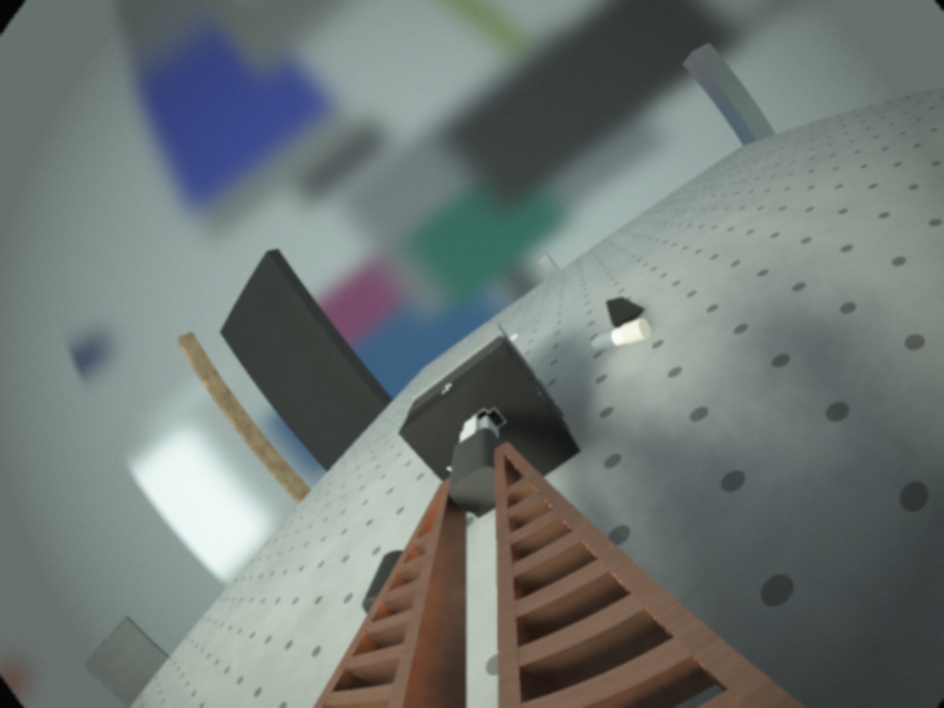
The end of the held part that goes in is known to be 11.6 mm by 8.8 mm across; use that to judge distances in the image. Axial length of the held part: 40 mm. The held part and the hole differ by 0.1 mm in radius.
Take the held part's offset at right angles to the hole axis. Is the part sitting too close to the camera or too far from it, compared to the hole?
Too close

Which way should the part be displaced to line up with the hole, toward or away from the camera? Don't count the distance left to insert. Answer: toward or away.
away

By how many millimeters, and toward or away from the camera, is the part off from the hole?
2 mm toward the camera.

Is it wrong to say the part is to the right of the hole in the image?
Yes
